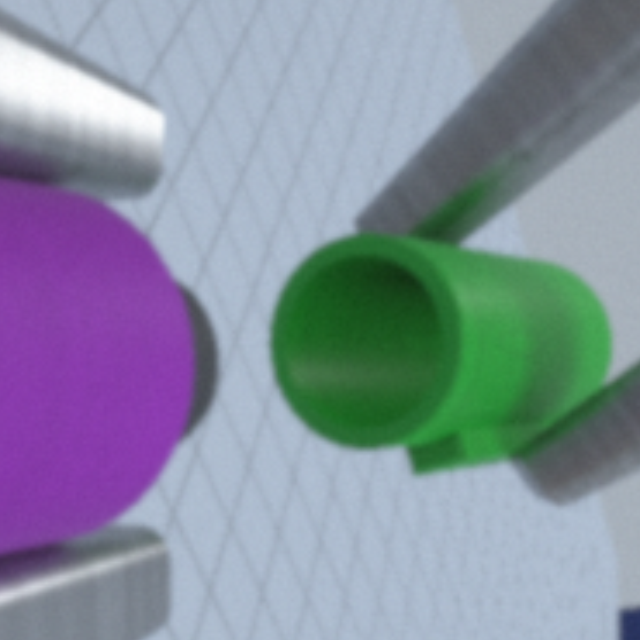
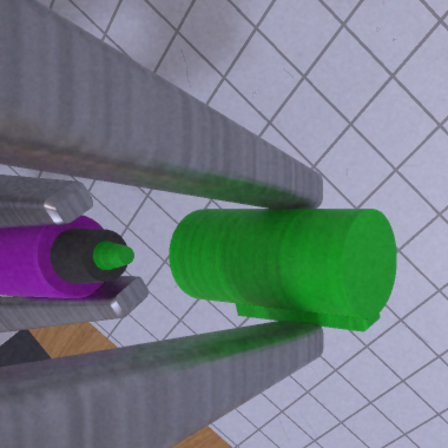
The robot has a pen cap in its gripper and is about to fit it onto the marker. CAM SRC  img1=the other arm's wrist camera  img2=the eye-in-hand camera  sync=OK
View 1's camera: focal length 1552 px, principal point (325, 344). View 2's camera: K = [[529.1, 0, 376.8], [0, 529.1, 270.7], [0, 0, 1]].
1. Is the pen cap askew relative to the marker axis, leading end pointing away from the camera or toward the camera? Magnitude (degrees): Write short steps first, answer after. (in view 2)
Leading end at (205, 254)
30 mm back along its center line: (335, 261)
If it were straight, that would be at (340, 252)
The difference has a component of 4.9 px toward the camera
At about 3.05 px/mm, that's 4.9 / 3.05 = 1.6 mm
Its back end leans asin(1.6 / 30) = 3° that way, so its leading end points away from the camera
So: Away, 3 deg
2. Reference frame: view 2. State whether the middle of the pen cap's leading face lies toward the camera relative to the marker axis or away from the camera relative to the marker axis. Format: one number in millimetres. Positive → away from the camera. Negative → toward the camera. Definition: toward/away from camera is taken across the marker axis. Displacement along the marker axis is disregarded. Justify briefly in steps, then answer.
View 2: leading end at (205, 254), marker at (126, 255)
View 1: leading end at (362, 341), marker at (187, 361)
Let g be the gap along the axis, d the offset away from view 2's camera, and s the offset downward in view 2
s ≈ 0.0 mm
In view 2 it looks 13.7 mm out along the axis: 0.62 g + 0.78 d = 13.7
In view 1 it looks 13.8 mm out along the axis: 0.48 g - 0.73 d + 0.49 s = 13.8
Solving: g = 25.1 mm, d = -2.4 mm
So: -2.4
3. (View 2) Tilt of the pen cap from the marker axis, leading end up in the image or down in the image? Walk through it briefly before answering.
Leading end at (205, 254)
30 mm back along its center line: (335, 261)
If it were straight, that would be at (340, 252)
The difference has a component of 8.9 px down in the image
At about 6.02 px/mm, that's 8.9 / 6.02 = 1.5 mm
Its back end leans asin(1.5 / 30) = 3° that way, so its leading end points up in the image
So: Up
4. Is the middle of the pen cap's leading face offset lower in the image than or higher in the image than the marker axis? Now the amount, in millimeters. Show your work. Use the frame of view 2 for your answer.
Leading end at (205, 254), marker at (126, 255)
Gap along the axis ≈ 24.9 mm
Pushed straight on, it lands at (117, 255)
Its miss has a component of 0.1 px down in the image
Scale that way ≈ 4.65 px/mm
Offset = 0.1 / 4.65 = 0.0 mm
So: 0.0 mm
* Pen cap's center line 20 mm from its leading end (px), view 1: (461, 344)
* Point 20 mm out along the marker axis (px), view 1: (314, 358)
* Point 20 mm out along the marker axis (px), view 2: (195, 254)
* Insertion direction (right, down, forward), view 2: [-0.90, 0.00, 0.44]
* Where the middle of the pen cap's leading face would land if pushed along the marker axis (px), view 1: (213, 340)
